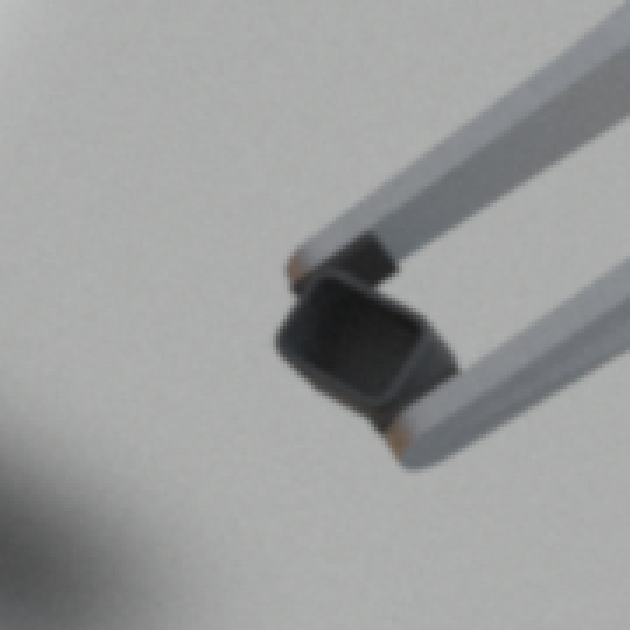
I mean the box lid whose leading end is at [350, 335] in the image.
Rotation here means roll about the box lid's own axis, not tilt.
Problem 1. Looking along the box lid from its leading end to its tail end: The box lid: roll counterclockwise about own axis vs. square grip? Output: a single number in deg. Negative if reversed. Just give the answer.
27
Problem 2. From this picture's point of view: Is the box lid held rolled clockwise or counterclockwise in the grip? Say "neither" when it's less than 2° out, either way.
counterclockwise
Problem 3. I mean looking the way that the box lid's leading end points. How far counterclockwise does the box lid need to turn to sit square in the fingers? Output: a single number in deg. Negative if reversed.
27
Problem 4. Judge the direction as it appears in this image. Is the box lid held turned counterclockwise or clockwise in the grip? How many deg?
27° counterclockwise
